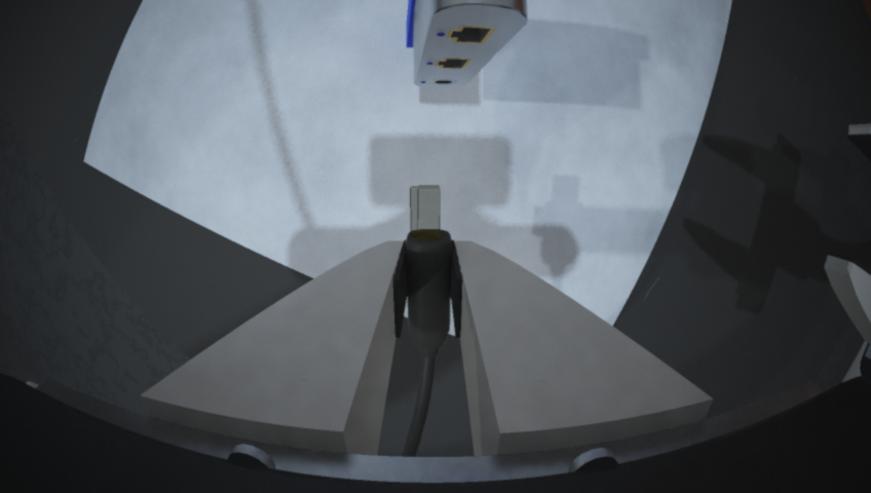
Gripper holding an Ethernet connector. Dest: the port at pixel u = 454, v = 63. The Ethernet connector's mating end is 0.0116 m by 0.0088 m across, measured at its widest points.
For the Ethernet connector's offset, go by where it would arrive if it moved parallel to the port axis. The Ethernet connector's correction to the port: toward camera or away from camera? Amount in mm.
Away from camera, 14.2 mm.
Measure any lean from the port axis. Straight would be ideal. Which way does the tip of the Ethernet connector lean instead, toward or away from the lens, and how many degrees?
Toward the lens, 3°
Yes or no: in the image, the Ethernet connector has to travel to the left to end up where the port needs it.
No
